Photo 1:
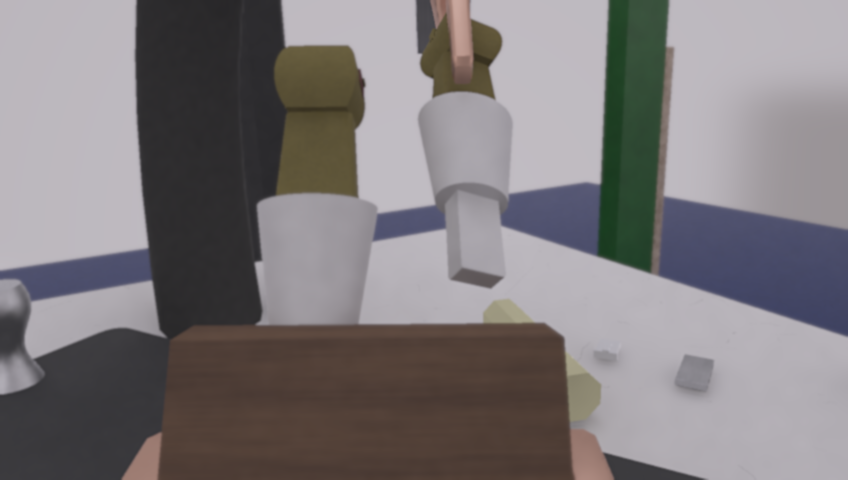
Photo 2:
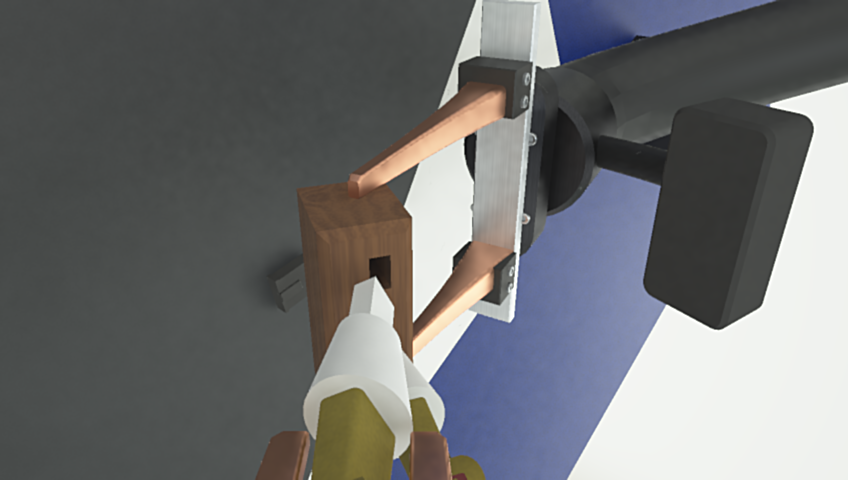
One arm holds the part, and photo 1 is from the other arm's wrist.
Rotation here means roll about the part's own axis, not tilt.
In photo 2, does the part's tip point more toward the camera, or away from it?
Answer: away

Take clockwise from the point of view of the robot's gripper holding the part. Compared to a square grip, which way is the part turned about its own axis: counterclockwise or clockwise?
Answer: counterclockwise

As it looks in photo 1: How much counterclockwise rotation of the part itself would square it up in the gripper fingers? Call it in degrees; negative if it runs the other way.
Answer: 26.0
